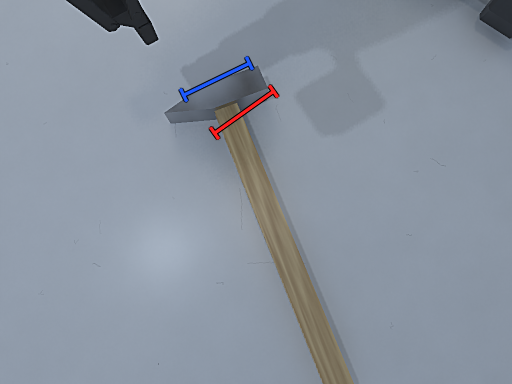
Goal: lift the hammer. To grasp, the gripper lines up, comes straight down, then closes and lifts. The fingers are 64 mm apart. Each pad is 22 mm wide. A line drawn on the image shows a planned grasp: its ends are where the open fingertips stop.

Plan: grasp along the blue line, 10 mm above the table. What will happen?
A finger hits the hammer on the way in.

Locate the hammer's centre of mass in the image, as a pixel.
(232, 117)
